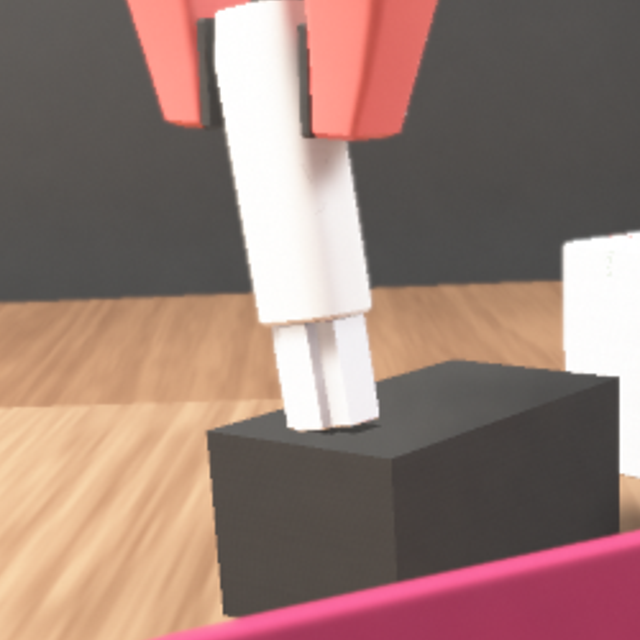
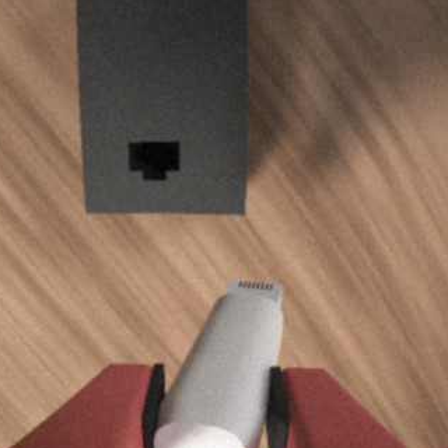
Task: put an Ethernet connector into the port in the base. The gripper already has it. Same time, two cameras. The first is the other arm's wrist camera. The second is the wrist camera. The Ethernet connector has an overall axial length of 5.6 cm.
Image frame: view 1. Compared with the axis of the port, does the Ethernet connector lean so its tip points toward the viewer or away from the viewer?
Toward
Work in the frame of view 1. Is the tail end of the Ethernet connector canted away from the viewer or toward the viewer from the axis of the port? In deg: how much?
5° away
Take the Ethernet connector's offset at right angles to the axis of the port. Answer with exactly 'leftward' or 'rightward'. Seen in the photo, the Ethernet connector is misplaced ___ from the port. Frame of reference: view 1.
leftward
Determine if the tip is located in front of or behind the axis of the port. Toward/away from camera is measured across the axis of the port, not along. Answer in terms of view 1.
In front
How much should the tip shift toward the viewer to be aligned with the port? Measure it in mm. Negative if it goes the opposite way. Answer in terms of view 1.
-39
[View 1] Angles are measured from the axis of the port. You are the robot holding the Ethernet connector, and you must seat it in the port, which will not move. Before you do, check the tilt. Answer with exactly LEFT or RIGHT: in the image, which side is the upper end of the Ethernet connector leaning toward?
LEFT
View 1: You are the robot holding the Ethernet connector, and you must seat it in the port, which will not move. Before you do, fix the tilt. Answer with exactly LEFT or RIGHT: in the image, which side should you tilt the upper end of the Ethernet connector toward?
RIGHT
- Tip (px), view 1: (334, 423)
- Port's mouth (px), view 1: (340, 425)
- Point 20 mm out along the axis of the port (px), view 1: (333, 307)
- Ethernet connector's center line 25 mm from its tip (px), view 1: (304, 246)
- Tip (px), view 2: (256, 295)
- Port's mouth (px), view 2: (154, 156)
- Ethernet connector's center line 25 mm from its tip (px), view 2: (238, 346)
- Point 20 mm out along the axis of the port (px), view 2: (135, 169)
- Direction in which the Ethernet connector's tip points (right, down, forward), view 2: [0.26, -0.39, 0.88]
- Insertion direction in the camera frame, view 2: [0.13, -0.41, 0.90]
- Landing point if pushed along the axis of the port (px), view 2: (256, 280)
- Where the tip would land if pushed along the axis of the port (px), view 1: (338, 486)
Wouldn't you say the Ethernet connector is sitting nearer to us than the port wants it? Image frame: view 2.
No
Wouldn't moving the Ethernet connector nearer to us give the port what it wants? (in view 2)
Yes
